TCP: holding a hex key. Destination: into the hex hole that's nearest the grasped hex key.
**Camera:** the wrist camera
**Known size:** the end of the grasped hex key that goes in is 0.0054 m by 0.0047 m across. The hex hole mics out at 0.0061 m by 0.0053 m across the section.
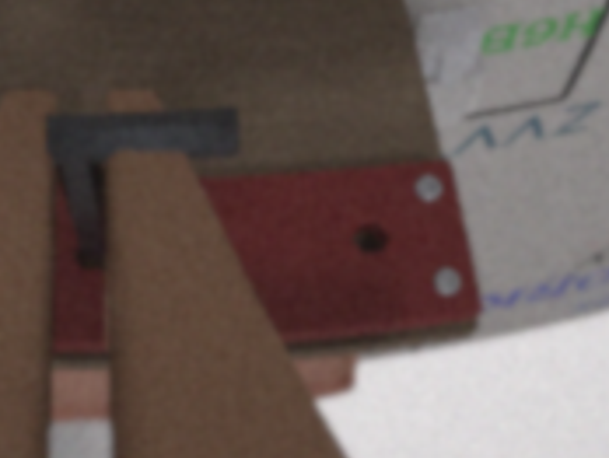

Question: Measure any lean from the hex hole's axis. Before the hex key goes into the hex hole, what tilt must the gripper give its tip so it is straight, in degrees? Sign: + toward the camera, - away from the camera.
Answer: +8°
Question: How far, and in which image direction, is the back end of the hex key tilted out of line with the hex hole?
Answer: 3° to the left
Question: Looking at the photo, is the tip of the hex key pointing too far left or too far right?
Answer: It's pointing too far right.
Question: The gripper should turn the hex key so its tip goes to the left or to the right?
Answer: So the tip goes to the left.
